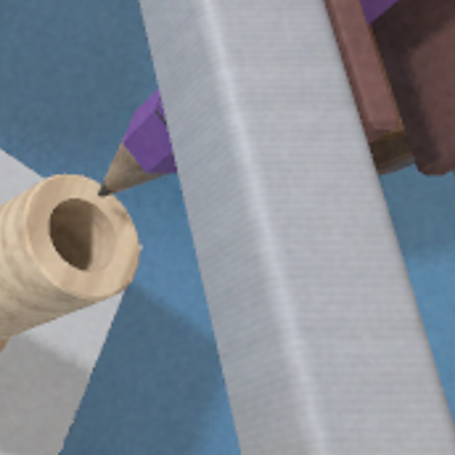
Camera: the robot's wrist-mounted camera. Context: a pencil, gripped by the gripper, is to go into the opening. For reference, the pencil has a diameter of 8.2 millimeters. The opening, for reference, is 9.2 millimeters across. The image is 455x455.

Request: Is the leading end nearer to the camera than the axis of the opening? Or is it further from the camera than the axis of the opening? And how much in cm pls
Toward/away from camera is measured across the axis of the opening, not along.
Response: 0.40 cm further
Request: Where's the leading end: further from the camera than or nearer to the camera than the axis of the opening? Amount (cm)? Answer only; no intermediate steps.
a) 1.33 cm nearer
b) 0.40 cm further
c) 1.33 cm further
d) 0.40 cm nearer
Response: b
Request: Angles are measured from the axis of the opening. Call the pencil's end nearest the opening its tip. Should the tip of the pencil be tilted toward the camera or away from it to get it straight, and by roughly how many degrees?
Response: Toward the camera, 10.3°
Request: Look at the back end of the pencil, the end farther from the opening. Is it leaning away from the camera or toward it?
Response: Toward it
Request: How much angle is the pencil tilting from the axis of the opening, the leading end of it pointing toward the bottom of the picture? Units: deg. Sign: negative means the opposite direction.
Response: +5.7
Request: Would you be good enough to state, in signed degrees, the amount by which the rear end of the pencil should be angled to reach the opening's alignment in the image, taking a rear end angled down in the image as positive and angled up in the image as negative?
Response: +5.7°
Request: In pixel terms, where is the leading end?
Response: (101, 194)
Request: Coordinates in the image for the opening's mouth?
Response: (82, 234)
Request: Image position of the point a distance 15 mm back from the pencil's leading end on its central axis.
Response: (144, 155)
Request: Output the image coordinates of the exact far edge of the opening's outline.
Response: (109, 220)
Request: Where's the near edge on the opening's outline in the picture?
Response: (55, 249)
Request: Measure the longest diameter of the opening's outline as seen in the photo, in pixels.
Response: 79
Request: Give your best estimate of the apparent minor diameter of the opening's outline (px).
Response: 61
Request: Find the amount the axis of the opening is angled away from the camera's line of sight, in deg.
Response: 34.5
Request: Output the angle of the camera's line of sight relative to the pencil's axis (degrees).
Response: 26.4
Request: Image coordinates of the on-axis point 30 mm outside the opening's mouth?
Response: (232, 161)
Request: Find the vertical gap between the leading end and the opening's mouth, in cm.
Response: 0.21
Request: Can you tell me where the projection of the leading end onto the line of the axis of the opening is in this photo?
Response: (91, 230)
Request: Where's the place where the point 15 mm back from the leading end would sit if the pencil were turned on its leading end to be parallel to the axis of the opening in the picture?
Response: (170, 157)
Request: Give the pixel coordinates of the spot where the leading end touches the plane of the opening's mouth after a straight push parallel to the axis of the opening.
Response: (92, 199)
